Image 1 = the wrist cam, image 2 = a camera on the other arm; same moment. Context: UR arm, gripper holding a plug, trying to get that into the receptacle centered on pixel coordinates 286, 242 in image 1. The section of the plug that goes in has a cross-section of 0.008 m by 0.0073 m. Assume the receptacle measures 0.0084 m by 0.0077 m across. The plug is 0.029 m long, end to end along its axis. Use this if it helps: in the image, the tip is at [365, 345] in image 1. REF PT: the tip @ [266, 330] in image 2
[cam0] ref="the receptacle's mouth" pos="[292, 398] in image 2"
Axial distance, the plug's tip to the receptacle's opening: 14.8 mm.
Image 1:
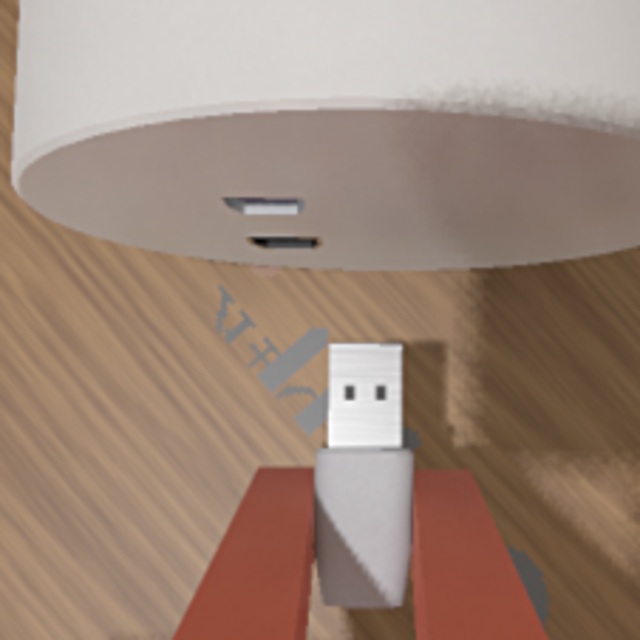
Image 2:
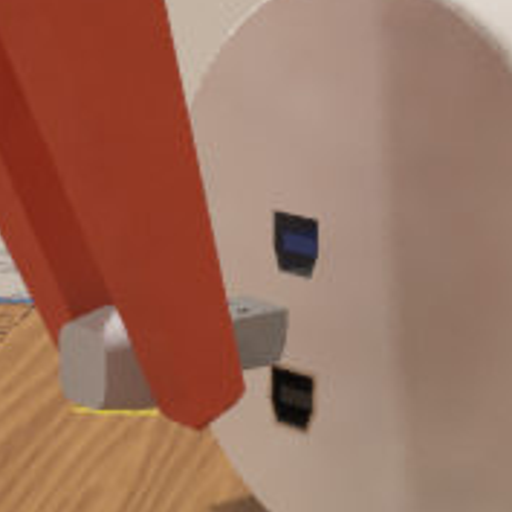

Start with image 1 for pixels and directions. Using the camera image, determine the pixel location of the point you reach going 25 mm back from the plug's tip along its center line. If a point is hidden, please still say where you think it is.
[362, 564]
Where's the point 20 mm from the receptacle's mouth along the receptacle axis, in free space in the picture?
[282, 396]
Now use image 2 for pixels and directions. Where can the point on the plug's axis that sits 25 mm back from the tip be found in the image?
[109, 360]
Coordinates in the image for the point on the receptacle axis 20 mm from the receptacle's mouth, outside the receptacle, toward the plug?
[178, 424]
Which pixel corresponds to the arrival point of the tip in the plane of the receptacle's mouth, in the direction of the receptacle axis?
[351, 313]
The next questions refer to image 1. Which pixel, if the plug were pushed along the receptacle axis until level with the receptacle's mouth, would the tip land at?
[367, 220]
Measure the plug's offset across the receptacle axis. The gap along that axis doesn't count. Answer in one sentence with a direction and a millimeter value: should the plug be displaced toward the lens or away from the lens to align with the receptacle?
It should be displaced 14.6 mm away from the lens.
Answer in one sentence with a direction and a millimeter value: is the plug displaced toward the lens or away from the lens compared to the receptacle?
It is displaced 14.6 mm toward the lens.
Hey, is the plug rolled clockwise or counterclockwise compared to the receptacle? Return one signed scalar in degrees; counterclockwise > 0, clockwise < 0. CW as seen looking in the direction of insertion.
-2
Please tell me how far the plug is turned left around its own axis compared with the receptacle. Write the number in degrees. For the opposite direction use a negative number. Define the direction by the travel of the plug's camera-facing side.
-2
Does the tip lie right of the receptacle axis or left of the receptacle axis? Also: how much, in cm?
right, 1.00 cm
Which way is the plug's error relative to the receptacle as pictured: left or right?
Right
